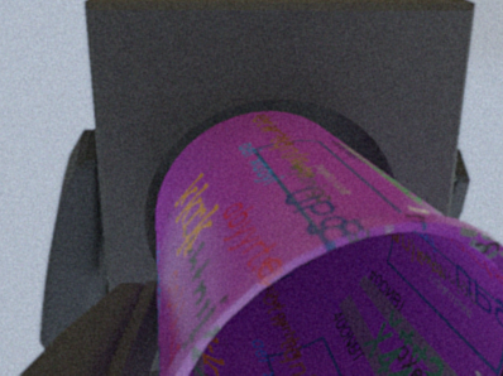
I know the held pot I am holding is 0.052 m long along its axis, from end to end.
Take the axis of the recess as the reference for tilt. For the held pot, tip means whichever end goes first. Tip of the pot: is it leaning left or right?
Left.
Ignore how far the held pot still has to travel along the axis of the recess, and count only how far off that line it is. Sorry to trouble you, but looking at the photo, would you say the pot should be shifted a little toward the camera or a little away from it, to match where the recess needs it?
away
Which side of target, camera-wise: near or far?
Near.
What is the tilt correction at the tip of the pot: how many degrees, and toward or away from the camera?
2° away from the camera
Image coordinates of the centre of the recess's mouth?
[274, 218]
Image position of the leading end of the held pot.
[258, 204]
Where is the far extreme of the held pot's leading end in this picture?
[270, 285]
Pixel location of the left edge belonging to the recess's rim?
[146, 239]
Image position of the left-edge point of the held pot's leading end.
[157, 233]
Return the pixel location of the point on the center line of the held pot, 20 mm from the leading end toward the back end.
[289, 262]
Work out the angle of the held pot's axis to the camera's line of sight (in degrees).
34
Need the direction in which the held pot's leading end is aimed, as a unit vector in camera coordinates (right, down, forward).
[-0.33, -0.29, 0.90]
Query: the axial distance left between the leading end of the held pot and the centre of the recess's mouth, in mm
4.3
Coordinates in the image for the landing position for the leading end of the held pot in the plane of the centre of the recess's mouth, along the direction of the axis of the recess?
[257, 194]
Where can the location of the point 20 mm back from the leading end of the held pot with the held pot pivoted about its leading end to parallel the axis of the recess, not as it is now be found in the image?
[265, 265]
